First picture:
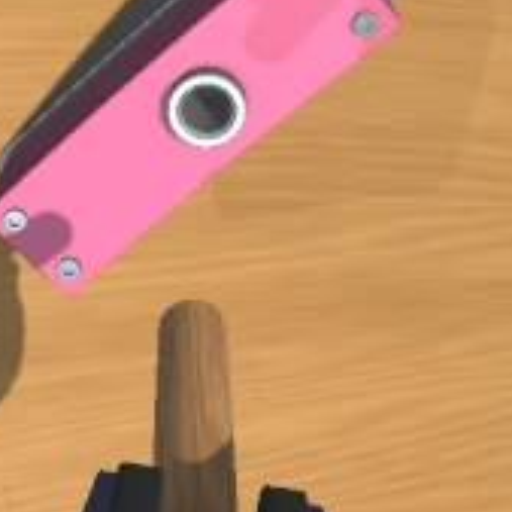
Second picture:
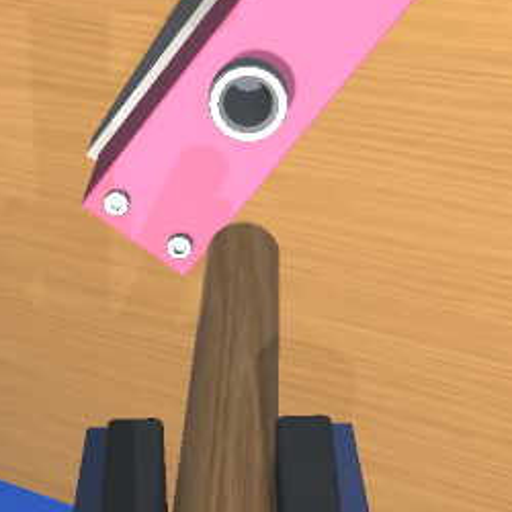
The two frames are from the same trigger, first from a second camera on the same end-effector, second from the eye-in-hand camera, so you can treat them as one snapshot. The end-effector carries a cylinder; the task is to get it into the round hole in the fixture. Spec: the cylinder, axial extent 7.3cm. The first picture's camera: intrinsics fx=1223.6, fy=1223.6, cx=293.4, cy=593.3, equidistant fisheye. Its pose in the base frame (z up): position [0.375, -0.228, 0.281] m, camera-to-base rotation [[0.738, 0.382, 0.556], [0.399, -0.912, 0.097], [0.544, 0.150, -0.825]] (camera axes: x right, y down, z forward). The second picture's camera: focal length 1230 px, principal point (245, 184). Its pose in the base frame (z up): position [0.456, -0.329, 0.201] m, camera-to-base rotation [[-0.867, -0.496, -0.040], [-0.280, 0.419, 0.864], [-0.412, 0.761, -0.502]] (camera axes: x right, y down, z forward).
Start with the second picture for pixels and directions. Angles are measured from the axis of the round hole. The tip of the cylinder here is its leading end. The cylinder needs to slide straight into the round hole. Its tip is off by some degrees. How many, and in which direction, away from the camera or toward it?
2 degrees, toward the camera.
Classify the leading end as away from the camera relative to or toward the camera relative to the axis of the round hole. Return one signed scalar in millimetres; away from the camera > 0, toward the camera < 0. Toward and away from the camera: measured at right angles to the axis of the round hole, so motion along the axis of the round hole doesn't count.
-5
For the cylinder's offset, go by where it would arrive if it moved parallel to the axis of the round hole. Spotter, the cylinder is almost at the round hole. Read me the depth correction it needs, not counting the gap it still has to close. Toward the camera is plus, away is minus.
-5 mm
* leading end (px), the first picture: (192, 330)
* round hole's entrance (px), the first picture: (206, 111)
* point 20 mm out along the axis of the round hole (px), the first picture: (204, 145)
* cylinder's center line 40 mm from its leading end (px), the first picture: (194, 489)
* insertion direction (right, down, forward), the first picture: [-0.04, -0.66, 0.75]
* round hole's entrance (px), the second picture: (248, 104)
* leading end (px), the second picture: (243, 255)
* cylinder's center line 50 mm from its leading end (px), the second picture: (227, 484)
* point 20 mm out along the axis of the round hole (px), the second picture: (247, 137)
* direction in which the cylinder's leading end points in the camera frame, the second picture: [0.03, -0.39, 0.92]
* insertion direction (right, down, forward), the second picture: [0.01, -0.36, 0.93]
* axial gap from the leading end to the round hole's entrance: 83 mm
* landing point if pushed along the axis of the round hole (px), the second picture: (246, 81)
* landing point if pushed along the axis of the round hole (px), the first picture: (203, 133)
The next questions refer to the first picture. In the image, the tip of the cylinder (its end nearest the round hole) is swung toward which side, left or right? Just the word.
left
